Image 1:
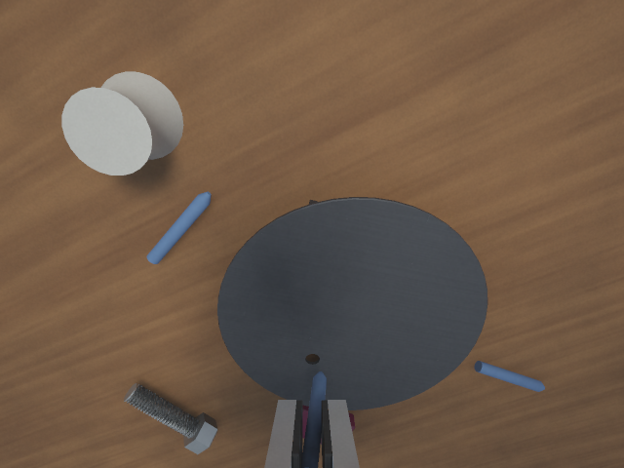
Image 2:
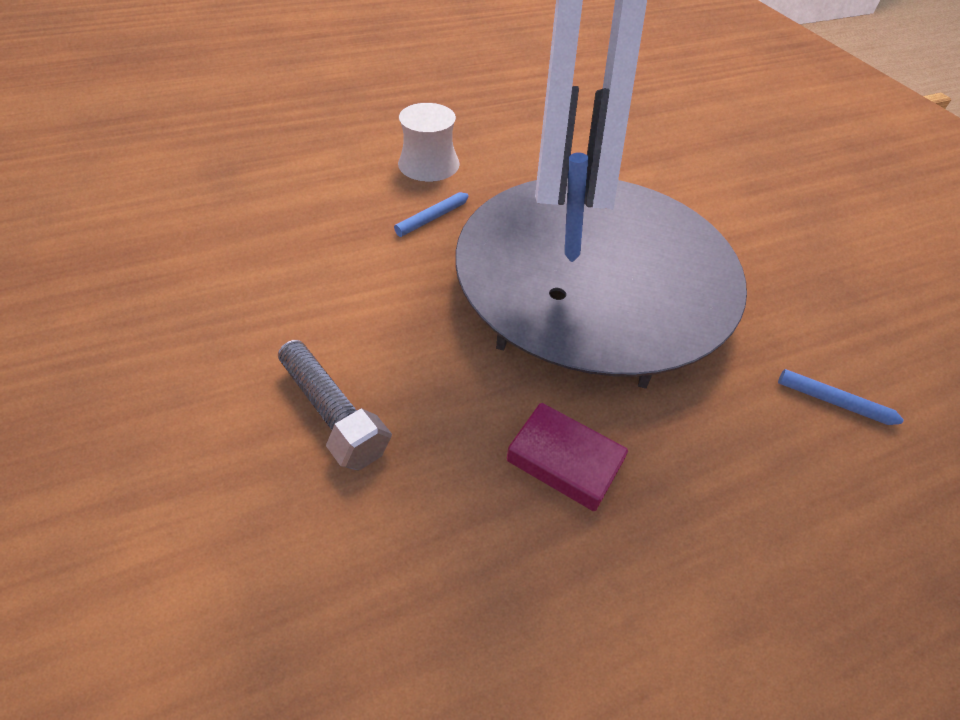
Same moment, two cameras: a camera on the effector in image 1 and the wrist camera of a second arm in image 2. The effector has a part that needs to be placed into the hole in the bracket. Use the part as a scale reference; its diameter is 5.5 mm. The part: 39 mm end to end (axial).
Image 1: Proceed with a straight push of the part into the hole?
No. Swing the part's back end 7 degrees right, pivoting on its tip. Shift the part 3 mm left and 5 mm to the far side. Then push it straight in.
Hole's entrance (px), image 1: [312, 359]
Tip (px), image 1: [320, 372]
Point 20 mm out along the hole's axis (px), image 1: [312, 398]
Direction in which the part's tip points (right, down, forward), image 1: [0.12, -0.46, 0.88]
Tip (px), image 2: [572, 260]
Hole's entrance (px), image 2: [557, 293]
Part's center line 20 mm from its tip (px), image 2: [575, 212]
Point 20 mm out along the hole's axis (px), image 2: [566, 250]
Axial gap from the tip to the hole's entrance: 12 mm
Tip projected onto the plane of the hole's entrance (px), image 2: [566, 285]
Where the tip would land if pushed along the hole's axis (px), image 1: [320, 350]
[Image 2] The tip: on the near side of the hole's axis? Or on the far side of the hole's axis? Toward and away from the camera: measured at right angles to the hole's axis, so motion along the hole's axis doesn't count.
Far side
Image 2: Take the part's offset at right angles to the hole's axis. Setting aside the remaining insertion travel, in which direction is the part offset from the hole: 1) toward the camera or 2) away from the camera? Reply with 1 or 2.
2
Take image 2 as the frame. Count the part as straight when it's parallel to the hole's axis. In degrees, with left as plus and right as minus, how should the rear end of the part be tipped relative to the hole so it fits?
-7°
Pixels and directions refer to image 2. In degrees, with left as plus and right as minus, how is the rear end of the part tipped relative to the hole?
+7°
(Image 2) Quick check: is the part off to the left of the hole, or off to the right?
It's off to the right.
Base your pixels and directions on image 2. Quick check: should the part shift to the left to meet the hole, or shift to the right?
It should shift to the left.
